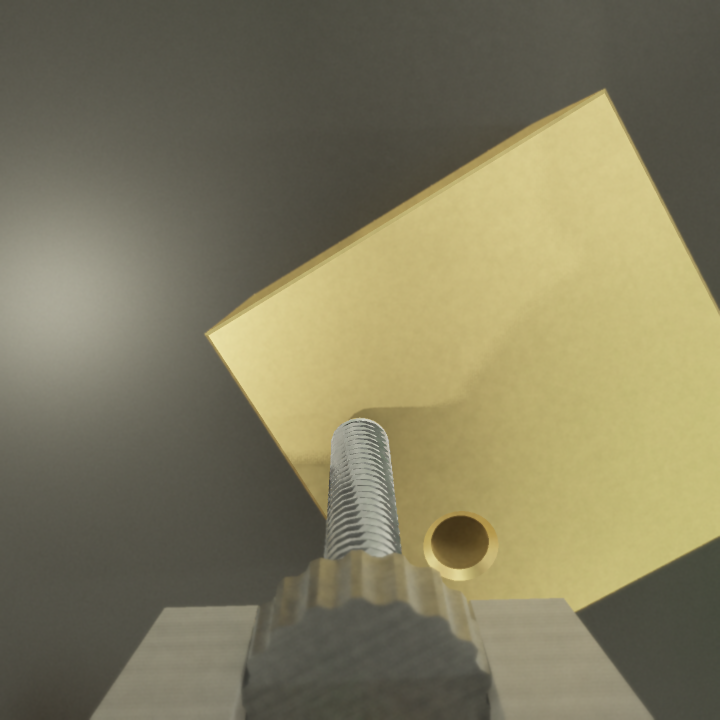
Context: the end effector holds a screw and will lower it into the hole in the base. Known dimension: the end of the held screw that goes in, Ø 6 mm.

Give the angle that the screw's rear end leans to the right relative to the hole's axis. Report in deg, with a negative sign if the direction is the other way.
0

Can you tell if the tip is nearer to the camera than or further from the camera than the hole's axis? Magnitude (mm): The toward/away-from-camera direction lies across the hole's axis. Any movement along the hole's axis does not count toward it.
nearer, 14 mm

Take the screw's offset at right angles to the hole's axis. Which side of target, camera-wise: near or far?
Near.

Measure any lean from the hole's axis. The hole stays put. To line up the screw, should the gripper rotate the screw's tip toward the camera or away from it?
Rotate the tip 6° away from the camera.

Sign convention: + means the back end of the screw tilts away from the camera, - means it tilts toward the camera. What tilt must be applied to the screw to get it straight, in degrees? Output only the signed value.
-6

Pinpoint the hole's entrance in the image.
(460, 546)

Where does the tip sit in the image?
(360, 443)

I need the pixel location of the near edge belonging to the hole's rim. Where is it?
(457, 519)

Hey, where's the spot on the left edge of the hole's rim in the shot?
(431, 550)

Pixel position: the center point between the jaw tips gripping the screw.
(365, 634)

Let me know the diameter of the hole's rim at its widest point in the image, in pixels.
59 px

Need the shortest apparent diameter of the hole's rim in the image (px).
54 px

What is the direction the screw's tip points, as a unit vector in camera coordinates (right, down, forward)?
[-0.01, -0.31, 0.95]

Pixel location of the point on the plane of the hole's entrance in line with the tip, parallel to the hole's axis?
(360, 437)

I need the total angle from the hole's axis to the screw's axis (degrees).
6 degrees
